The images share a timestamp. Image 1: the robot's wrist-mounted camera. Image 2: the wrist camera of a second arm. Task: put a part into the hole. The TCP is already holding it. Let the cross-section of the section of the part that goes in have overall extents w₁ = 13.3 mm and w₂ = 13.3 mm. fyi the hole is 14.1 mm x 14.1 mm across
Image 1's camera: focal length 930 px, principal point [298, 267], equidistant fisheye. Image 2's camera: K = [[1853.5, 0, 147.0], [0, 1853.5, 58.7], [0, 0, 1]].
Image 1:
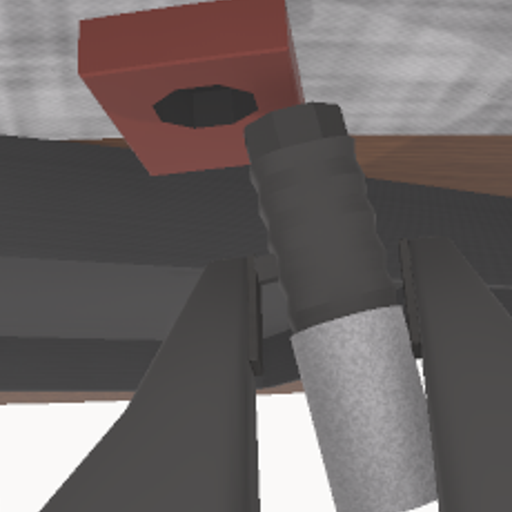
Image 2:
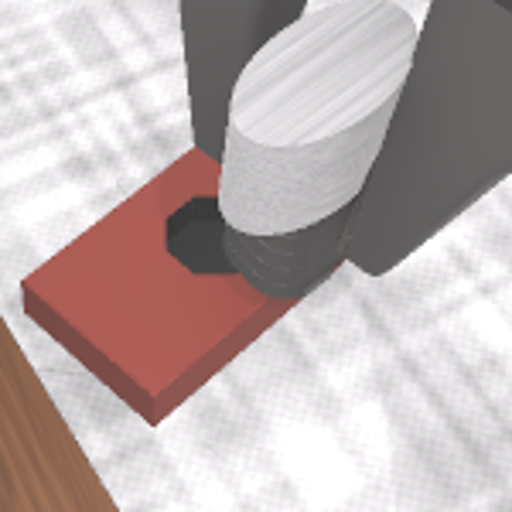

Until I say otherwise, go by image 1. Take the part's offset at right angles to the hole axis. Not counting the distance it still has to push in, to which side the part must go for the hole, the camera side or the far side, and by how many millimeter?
To the far side, 3.3 mm.

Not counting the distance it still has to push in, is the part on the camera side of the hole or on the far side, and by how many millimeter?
On the camera side, 3.3 mm.

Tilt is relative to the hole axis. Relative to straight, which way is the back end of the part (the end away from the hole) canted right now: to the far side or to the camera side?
Far side

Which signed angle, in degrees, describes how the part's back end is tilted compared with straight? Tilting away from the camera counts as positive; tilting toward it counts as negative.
+6°

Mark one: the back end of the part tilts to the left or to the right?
right

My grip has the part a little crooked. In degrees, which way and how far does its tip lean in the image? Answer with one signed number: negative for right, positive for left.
10°

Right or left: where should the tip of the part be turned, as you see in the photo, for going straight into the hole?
right

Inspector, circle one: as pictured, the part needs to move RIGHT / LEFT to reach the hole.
Left

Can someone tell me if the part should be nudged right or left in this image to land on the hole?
It should be nudged left.
